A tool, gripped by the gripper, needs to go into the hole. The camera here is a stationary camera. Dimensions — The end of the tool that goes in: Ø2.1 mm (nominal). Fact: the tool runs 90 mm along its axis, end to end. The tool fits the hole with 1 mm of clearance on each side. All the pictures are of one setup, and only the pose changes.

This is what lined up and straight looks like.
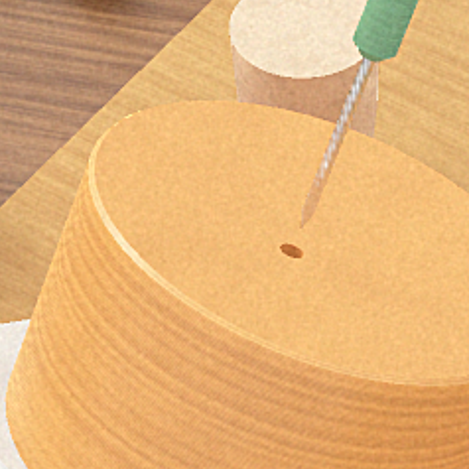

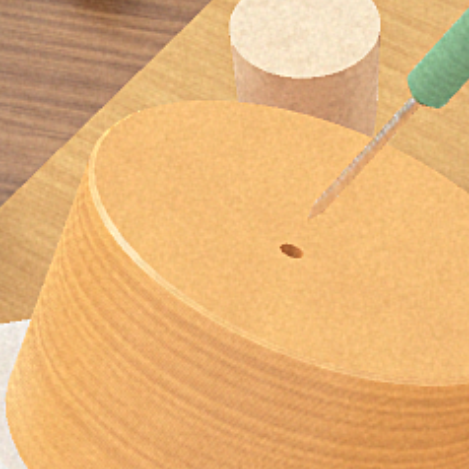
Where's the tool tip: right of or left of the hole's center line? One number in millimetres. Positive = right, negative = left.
0
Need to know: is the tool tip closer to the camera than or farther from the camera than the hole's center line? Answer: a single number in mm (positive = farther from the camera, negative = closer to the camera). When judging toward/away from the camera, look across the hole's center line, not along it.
0

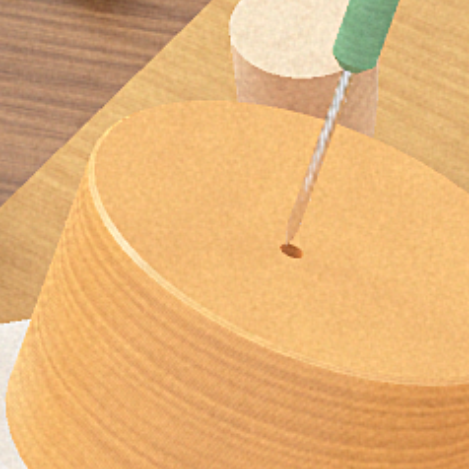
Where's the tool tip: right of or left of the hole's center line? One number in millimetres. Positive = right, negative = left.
-1
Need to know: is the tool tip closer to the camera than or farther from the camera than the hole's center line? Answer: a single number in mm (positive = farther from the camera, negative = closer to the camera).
-1

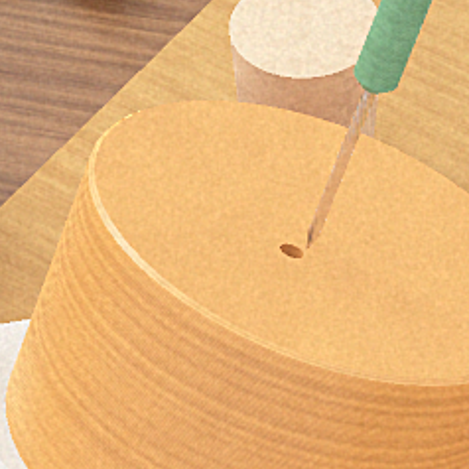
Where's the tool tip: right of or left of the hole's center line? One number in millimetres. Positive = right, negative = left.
2
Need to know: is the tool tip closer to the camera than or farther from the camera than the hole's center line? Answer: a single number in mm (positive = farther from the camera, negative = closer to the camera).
2

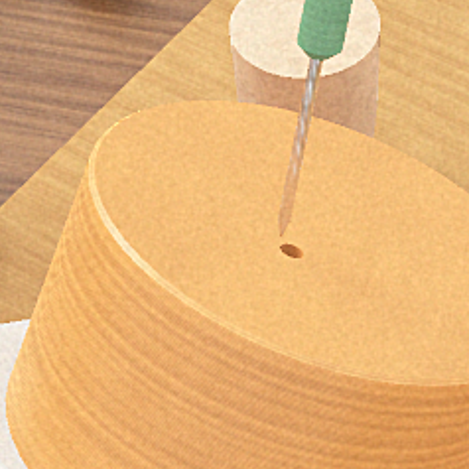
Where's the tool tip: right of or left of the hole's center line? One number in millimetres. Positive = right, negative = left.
-3
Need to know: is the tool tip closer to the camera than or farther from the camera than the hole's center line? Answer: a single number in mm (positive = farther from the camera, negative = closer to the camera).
-1

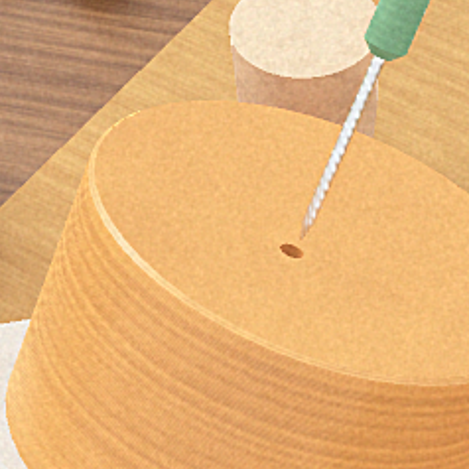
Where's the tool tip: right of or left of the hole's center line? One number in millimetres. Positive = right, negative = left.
1
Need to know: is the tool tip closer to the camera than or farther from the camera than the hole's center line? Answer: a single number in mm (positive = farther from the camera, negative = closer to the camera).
-2

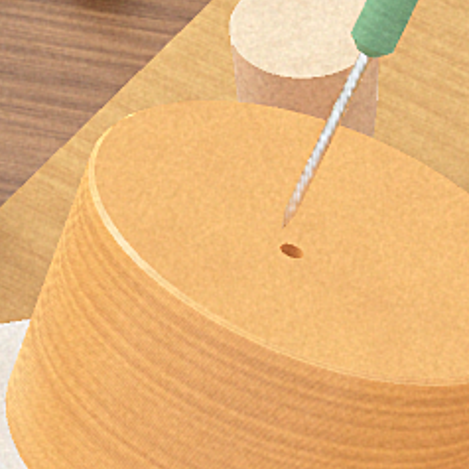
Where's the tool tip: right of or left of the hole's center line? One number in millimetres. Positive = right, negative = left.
-3
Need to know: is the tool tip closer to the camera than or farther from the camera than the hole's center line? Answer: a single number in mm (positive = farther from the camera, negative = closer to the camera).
-4

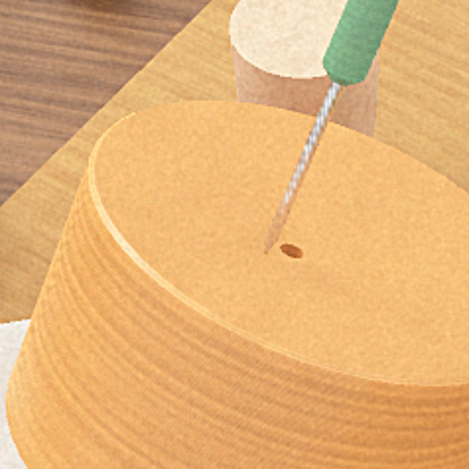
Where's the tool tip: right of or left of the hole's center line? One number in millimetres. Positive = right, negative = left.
-4
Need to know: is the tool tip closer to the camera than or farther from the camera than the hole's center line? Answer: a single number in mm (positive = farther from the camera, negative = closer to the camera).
-5
